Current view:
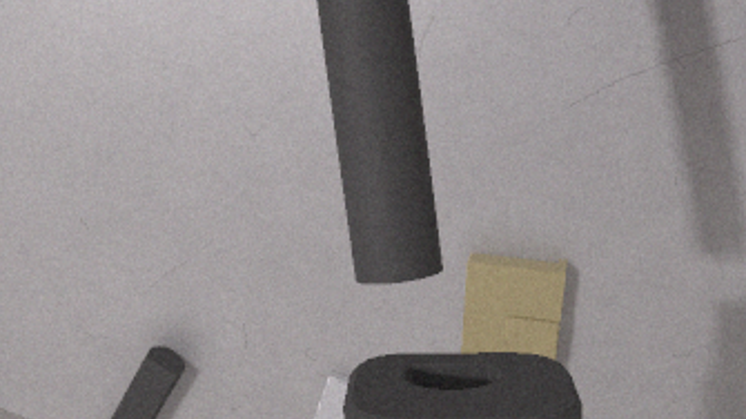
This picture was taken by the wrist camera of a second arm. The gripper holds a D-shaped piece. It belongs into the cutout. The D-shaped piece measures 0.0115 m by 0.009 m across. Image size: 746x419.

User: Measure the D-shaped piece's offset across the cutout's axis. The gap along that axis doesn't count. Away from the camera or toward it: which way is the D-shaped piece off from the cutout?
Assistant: away
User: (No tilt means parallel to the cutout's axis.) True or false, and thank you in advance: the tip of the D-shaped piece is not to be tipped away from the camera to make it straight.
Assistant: False
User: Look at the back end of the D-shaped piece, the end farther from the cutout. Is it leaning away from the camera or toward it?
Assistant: Away
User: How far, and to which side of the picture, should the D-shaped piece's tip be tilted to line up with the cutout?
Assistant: 7° to the left
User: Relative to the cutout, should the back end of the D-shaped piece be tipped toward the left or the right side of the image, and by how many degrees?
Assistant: Toward the right side, 7 degrees
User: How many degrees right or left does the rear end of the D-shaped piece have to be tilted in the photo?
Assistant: 7° right.
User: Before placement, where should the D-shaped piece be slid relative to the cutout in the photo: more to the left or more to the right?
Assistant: It should be slid more to the right.
